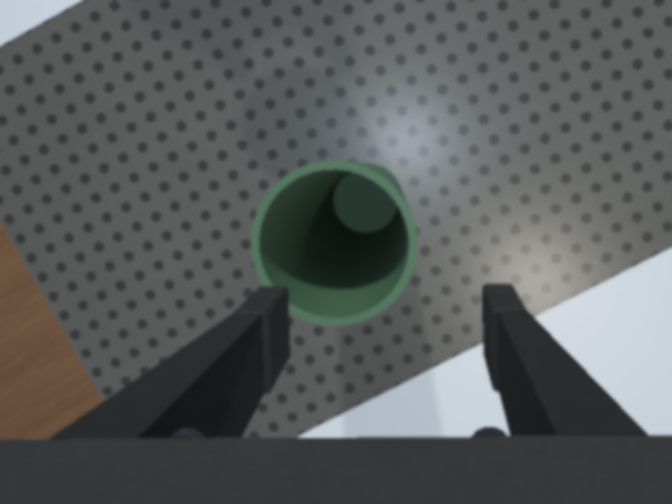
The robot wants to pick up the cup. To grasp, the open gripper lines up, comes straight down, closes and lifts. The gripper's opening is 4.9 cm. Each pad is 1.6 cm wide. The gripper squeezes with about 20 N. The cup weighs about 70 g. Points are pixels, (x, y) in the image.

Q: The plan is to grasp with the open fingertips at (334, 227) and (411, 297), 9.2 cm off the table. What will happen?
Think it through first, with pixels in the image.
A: Way in: clear.
The fingers overlap it by 2.3 cm from their tips.
Width at the pads: 0.5 cm
Once gripped, the pads press on it about 10° from head-on.
Weight: about 70 g
Center of mass: (354, 216), 3.2 cm horizontally from the middle of where it's gripped
The pads can hold that.
Answer: It's held firmly, and lifts cleanly.
